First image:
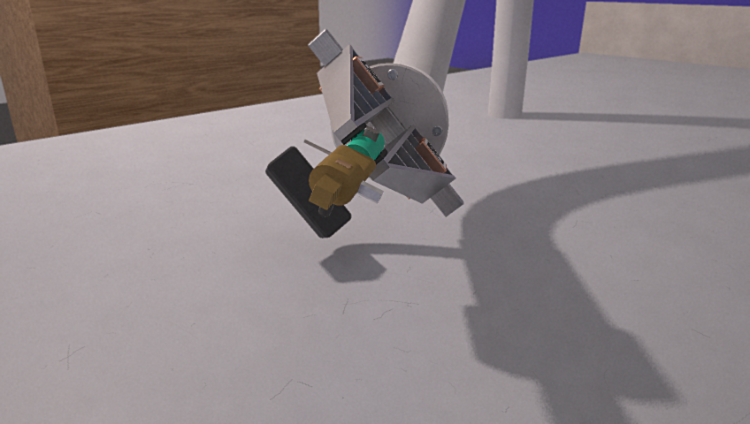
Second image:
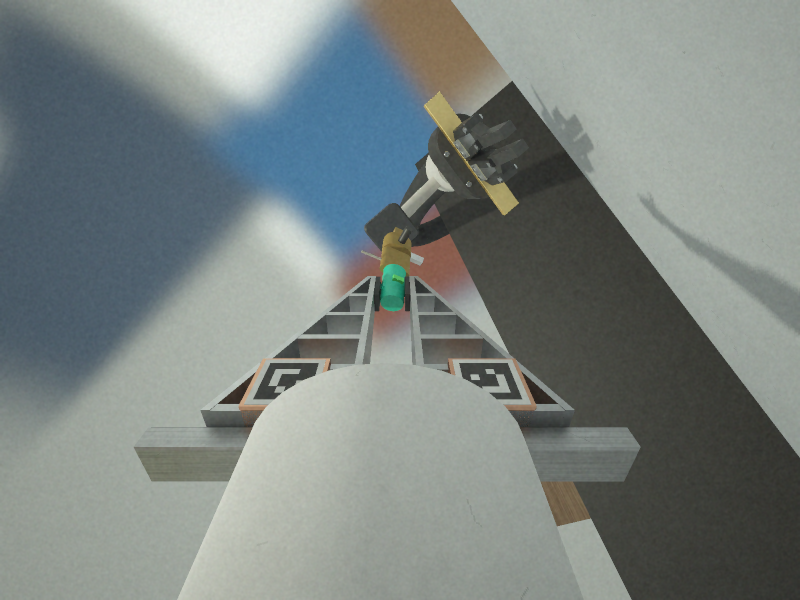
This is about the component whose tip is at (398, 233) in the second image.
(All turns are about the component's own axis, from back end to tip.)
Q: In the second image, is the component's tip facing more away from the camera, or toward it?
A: away

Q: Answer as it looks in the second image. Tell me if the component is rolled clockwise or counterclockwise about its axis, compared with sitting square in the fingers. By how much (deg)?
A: clockwise, 25.7°

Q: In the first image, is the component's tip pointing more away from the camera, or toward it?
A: toward
